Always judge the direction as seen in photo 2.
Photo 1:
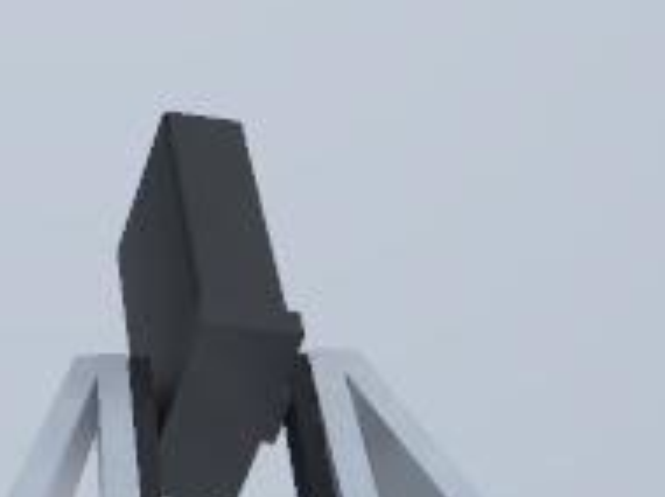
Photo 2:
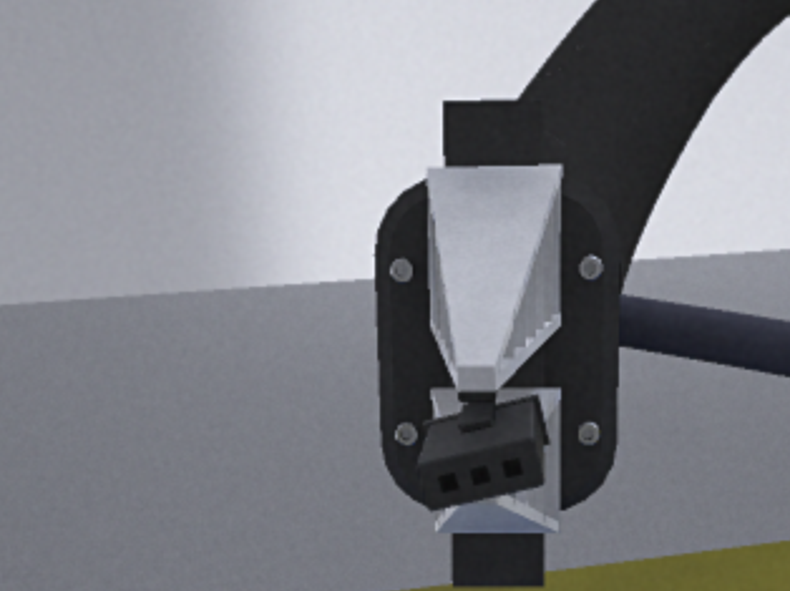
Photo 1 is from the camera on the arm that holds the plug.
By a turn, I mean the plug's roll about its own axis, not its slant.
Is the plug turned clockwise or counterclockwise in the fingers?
counterclockwise
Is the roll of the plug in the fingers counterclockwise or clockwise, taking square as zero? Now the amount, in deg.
13.4 degrees counterclockwise
